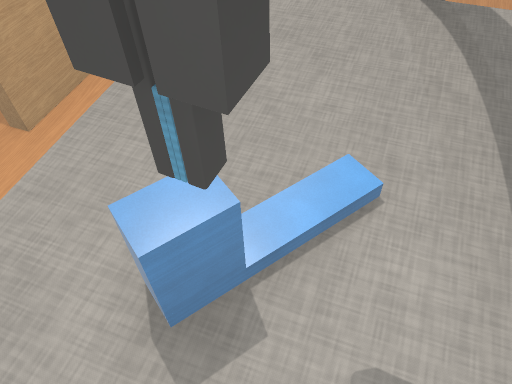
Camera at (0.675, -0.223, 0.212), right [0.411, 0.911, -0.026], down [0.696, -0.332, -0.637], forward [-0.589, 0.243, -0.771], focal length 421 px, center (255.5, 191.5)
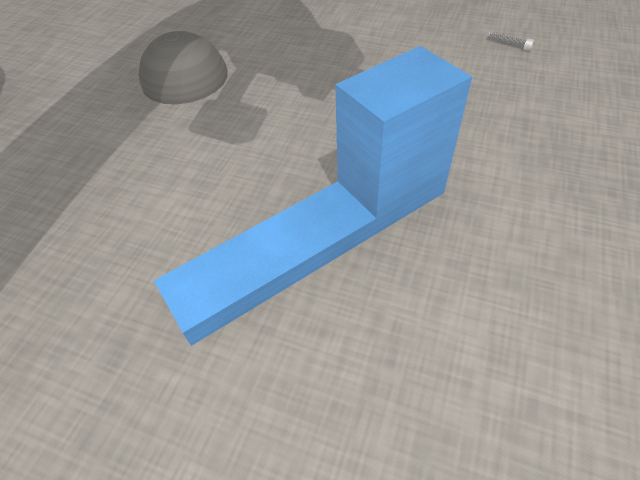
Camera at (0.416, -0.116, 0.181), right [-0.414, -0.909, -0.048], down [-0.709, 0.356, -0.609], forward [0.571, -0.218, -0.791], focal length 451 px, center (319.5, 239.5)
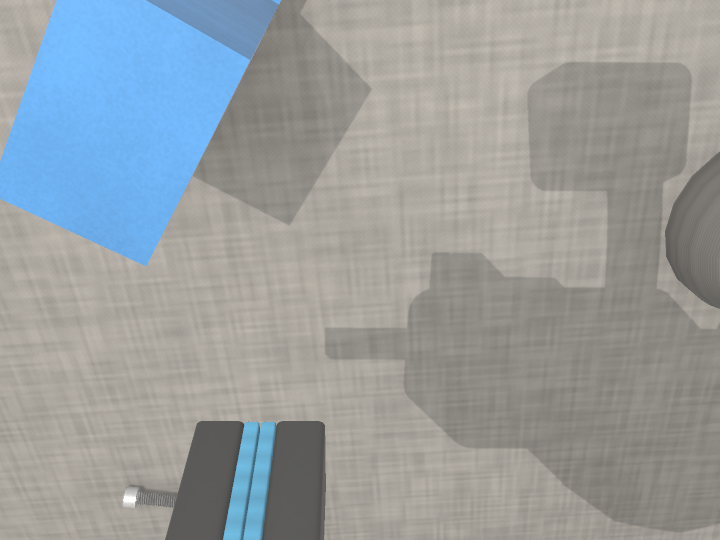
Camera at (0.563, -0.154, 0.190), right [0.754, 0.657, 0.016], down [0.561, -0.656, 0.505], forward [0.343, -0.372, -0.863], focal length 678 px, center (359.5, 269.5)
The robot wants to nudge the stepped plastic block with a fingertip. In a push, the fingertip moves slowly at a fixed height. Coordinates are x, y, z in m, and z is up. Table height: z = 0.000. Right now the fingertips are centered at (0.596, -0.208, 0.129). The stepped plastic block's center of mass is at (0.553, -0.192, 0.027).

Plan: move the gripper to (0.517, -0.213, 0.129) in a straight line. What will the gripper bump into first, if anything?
Nothing
